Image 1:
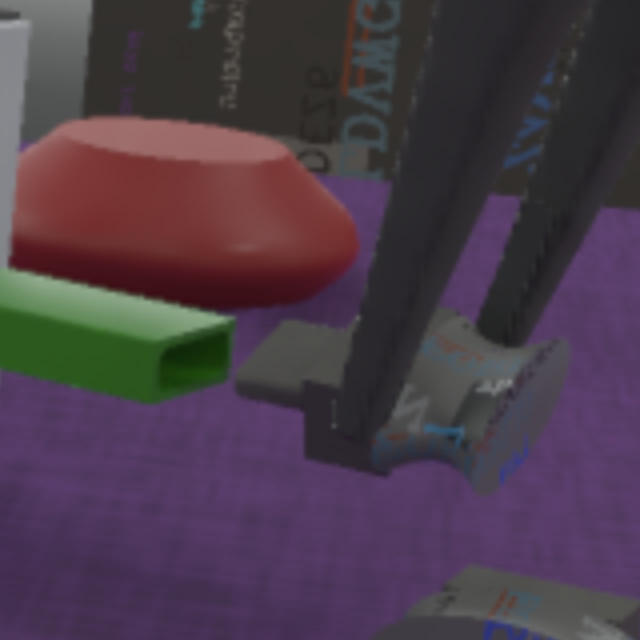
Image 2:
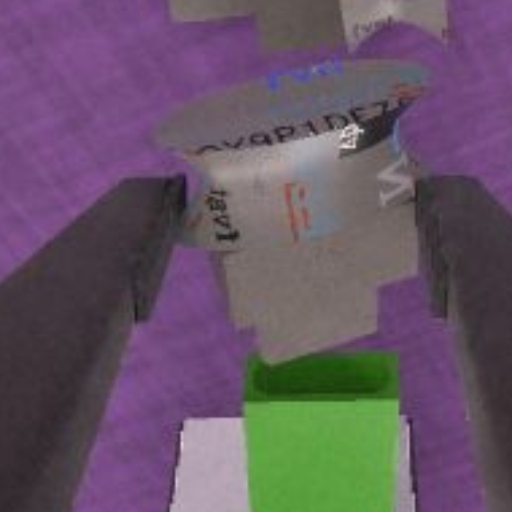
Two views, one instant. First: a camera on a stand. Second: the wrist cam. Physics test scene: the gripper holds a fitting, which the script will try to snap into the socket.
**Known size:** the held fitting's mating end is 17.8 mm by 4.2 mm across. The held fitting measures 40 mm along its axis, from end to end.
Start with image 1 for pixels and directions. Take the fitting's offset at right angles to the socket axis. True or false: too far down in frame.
False

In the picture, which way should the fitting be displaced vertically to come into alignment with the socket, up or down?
Down

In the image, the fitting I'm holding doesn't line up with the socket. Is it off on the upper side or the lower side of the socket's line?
upper

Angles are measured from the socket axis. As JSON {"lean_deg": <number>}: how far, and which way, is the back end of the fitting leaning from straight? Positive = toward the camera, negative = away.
{"lean_deg": -4}

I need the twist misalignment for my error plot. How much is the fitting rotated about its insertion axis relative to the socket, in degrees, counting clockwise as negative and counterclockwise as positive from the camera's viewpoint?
19°

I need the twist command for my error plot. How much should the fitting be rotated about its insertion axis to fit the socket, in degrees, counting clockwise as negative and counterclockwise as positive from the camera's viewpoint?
-19°

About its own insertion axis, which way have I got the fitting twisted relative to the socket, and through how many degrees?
Counterclockwise, through 19 degrees.

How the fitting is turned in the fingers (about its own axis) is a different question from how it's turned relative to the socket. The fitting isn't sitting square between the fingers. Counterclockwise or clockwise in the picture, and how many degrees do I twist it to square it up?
Clockwise, 19°
